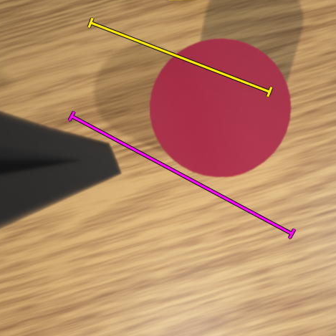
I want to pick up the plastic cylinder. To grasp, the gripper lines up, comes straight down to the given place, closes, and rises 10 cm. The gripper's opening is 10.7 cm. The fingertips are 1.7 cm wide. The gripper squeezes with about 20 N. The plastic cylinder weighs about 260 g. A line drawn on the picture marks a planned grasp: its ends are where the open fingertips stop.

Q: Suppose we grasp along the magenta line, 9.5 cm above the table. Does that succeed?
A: No.
